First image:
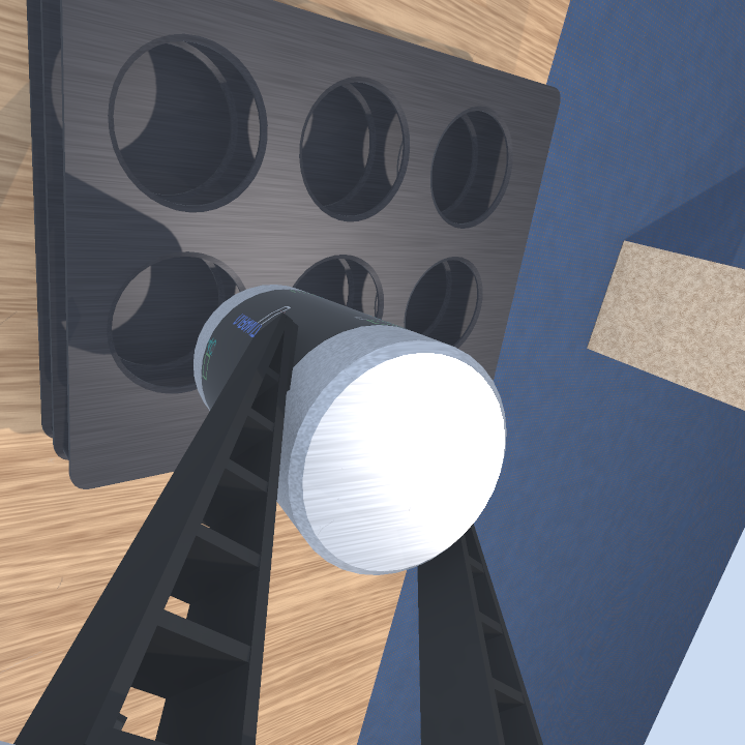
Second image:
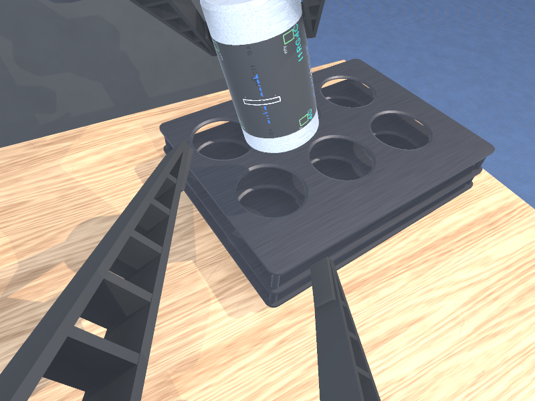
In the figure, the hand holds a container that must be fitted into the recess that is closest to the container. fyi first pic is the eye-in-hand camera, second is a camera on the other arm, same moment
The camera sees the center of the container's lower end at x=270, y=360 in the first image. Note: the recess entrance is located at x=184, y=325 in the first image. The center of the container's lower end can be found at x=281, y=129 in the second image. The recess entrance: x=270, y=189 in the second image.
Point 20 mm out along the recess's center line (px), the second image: x=272, y=169
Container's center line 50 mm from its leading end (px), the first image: x=330, y=405
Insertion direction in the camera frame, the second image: [-0.05, 0.67, 0.75]
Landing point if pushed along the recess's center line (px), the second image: x=276, y=182
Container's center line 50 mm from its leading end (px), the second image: x=264, y=59

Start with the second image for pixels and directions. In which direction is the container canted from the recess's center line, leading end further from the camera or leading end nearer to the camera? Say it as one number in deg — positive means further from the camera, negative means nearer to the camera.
+1
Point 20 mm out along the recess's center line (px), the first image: x=207, y=343
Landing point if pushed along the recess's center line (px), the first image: x=205, y=314

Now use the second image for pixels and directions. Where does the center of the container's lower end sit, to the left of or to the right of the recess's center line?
Right

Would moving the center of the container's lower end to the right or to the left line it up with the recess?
Left
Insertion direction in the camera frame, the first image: [-0.61, -0.36, 0.70]

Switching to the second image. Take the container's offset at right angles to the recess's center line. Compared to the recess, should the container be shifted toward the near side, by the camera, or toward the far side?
Toward the near side, 8.0 mm.

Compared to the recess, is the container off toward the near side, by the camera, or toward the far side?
Toward the far side, 8.0 mm.

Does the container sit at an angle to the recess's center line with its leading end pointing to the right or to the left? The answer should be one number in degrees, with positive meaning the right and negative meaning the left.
+15

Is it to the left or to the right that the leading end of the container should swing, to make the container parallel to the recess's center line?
Left
